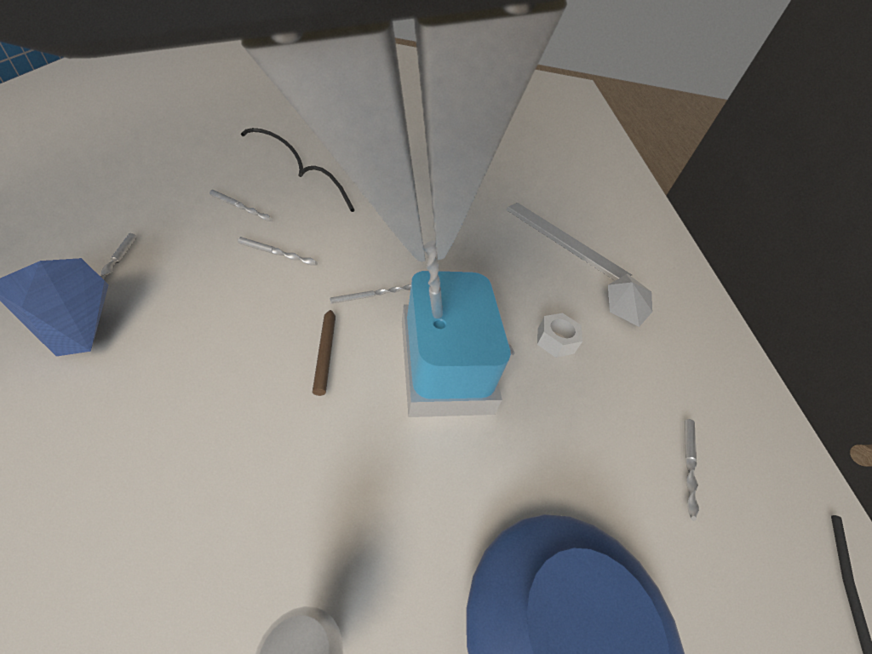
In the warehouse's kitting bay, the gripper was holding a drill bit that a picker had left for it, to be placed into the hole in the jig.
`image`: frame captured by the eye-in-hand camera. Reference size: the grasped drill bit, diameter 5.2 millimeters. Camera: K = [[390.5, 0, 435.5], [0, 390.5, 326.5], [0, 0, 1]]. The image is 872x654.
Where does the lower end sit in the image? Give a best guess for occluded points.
(437, 314)
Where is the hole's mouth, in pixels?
(439, 323)
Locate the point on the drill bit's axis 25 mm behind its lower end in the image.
(435, 290)
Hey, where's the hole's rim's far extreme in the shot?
(440, 319)
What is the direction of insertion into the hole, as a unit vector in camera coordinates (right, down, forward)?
[-0.14, 0.65, 0.74]
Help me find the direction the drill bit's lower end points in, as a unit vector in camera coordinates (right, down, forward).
[0.05, 0.39, 0.92]
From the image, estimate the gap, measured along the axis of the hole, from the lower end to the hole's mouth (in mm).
5.2
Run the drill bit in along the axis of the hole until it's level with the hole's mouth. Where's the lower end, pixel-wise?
(436, 321)
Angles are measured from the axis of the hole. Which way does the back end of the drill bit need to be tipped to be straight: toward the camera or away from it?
The back end needs to be tipped away from the camera.
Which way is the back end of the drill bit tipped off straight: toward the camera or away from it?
The back end is tipped toward the camera.
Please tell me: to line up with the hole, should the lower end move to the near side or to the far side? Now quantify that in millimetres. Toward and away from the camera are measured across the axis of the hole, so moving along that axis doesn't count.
1.4 mm to the near side
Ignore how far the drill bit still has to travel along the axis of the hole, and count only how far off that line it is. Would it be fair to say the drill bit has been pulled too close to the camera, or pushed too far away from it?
pushed
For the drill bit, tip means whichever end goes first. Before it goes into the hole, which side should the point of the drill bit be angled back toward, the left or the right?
It should be angled back toward the left.
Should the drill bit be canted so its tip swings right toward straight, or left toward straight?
Left
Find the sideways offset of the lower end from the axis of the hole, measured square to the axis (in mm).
2.4
